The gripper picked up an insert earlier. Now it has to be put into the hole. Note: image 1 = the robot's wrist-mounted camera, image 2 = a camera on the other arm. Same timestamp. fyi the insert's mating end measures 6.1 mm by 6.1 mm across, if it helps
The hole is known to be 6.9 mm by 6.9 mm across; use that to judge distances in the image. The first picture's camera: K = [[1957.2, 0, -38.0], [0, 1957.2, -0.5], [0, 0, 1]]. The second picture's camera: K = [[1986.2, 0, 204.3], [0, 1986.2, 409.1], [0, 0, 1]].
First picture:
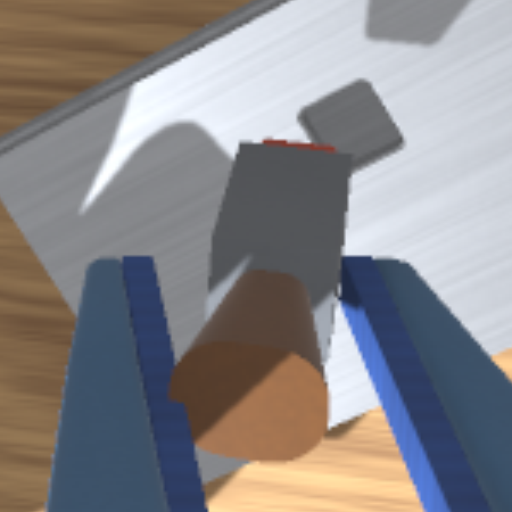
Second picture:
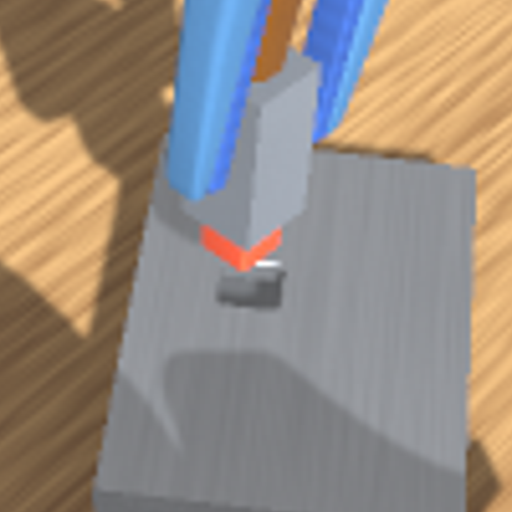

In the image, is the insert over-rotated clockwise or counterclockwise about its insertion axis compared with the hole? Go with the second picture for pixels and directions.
clockwise
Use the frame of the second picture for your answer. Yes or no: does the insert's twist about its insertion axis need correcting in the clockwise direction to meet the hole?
No
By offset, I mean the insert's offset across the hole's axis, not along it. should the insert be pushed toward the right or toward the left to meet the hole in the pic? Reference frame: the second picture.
toward the right
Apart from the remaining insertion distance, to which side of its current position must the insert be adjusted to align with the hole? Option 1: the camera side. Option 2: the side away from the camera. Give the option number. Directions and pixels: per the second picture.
2
